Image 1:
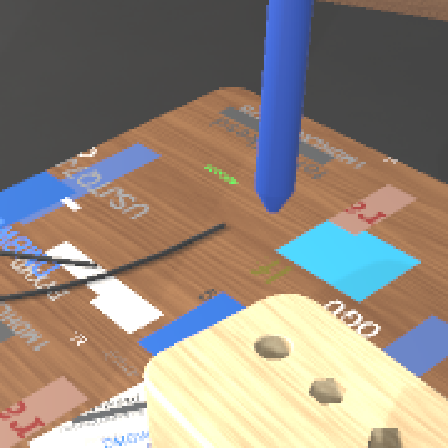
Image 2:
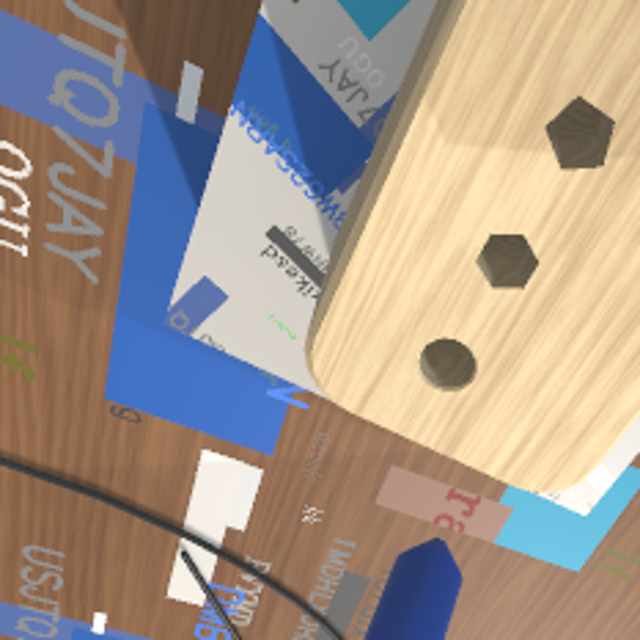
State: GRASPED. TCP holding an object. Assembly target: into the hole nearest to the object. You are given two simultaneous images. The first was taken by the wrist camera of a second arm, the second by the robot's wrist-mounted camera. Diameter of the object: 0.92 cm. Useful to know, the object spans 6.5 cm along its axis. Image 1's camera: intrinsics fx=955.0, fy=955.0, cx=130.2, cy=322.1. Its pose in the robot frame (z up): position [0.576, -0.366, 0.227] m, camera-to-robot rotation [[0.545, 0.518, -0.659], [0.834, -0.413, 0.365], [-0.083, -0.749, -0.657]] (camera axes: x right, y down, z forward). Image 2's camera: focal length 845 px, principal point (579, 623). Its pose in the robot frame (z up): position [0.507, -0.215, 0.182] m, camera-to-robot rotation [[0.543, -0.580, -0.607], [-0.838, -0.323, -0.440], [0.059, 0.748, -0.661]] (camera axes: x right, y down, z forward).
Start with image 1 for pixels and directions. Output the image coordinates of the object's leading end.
(272, 210)
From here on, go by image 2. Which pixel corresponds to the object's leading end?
(438, 545)
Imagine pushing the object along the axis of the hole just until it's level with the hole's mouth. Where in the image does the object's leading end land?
(451, 368)
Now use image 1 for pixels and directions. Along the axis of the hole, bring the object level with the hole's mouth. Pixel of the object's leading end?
(270, 347)
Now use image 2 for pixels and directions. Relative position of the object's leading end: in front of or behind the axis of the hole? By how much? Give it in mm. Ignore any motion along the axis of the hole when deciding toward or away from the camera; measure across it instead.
0.6 mm behind
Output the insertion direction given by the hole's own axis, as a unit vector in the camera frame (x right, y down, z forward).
[-0.06, -0.75, 0.66]
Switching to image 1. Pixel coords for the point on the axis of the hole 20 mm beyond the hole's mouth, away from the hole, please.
(274, 288)
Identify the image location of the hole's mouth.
(273, 346)
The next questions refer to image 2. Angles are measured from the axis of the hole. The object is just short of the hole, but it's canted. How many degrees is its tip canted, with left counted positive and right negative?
-11°
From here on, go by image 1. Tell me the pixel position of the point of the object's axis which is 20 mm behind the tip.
(279, 128)
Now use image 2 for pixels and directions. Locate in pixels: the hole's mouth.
(447, 365)
